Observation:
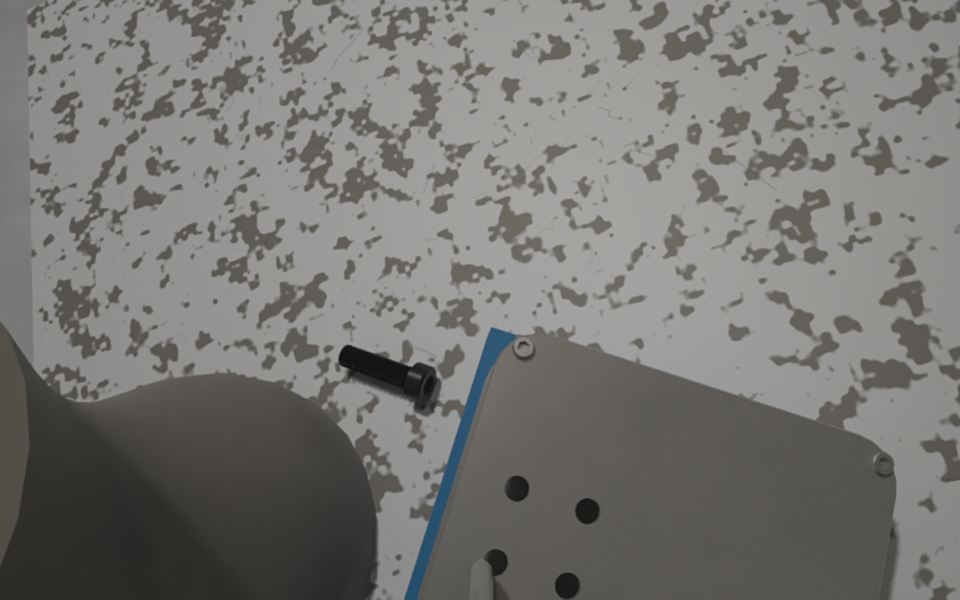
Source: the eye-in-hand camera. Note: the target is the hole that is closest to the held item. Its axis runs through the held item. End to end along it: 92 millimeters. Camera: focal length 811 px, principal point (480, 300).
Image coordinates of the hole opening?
(495, 562)

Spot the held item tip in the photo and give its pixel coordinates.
(481, 559)

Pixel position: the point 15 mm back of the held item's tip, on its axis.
(481, 585)

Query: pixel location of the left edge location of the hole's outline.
(482, 562)

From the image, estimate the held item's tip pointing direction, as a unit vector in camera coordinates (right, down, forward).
[0.01, -0.05, 1.00]

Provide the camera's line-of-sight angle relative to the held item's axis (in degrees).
21 degrees

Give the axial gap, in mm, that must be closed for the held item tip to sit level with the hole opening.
Can't tell exactly when looking along the axis: probably 0 to 9 mm. A side view would settle it.

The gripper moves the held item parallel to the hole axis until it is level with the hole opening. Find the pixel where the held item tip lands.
(480, 558)

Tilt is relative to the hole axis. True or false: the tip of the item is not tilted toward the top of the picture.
False

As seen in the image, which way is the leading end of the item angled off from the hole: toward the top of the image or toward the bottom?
top

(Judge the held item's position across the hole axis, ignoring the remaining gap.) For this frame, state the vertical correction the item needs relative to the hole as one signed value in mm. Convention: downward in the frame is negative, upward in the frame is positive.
-1.0 mm

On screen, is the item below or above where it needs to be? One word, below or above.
above

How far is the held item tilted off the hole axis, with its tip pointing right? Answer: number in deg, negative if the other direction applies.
+5

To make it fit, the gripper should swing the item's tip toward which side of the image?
Left
